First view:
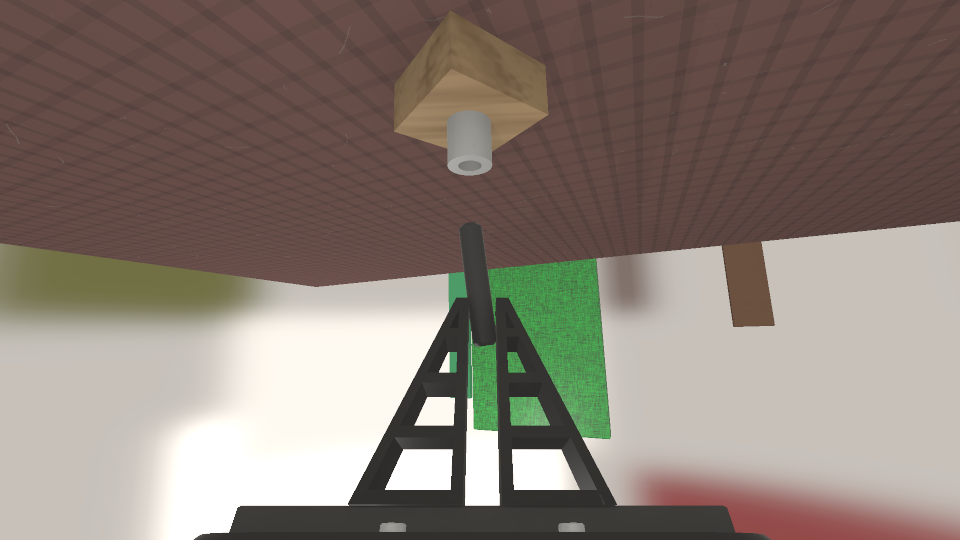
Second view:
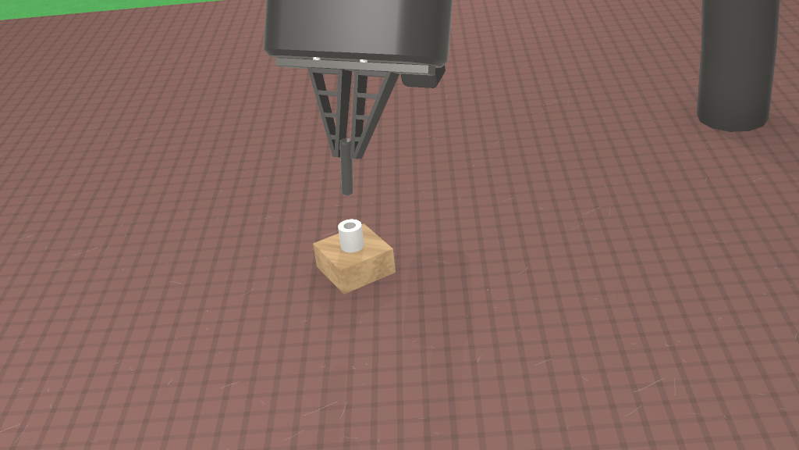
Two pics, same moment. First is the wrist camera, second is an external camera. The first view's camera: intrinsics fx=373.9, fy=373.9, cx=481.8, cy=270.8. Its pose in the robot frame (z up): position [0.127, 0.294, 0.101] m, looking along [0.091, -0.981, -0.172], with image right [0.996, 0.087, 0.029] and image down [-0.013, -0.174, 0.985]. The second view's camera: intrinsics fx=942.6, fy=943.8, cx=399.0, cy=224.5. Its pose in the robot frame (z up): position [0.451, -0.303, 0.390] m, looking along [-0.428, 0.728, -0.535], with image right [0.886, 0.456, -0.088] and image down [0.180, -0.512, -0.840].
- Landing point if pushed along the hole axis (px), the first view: (468, 161)
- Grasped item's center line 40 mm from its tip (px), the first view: (484, 339)
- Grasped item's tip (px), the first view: (469, 224)
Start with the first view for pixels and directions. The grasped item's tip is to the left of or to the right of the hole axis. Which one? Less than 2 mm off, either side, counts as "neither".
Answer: neither
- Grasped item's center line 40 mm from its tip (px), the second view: (345, 142)
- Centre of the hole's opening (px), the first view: (469, 166)
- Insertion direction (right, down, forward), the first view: [-0.03, -0.98, 0.17]
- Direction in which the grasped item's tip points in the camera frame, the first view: [-0.13, -0.98, 0.17]
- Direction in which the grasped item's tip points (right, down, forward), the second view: [-0.01, 0.82, 0.57]
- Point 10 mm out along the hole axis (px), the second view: (348, 213)
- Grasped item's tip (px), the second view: (347, 193)
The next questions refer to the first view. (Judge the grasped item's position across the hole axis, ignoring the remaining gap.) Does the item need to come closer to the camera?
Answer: No.
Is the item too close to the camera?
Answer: Yes.
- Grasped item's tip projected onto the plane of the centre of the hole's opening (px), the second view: (351, 222)
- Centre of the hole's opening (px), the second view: (349, 225)
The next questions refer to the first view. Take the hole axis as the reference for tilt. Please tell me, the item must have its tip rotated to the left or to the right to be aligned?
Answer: To the right.
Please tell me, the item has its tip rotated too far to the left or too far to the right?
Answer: Too far to the left.
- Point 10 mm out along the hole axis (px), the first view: (470, 191)
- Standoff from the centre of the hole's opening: 24.0 mm
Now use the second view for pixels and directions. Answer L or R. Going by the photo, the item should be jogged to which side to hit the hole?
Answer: L
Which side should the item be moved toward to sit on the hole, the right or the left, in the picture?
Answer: left
